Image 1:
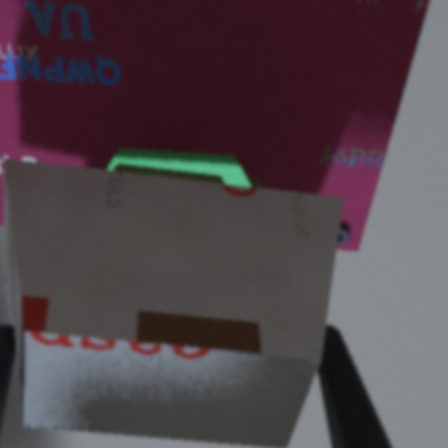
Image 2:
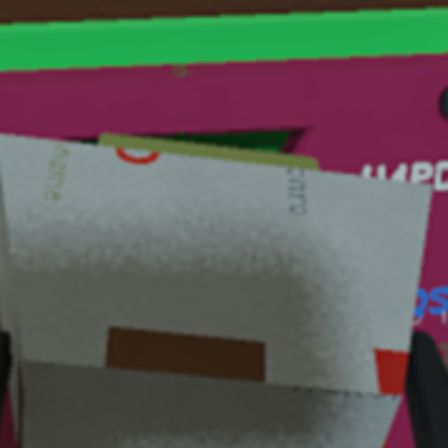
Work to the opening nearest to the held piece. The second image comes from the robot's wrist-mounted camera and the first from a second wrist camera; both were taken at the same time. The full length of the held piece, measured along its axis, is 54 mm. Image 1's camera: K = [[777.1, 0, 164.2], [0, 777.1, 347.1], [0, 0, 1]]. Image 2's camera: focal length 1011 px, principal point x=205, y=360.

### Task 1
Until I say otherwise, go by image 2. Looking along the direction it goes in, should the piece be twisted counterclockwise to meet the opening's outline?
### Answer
Yes.

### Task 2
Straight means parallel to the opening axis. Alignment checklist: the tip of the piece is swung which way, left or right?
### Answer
right

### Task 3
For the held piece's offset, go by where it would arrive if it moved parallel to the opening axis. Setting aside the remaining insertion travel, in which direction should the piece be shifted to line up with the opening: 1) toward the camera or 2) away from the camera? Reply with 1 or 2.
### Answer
2

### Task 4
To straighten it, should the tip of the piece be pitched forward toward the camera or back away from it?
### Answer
The tip should be pitched back away from the camera.

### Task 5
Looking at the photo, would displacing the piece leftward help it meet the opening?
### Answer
Yes

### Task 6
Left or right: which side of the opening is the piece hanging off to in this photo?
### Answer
right

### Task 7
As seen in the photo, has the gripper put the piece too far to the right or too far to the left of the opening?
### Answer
It has put it too far to the right.
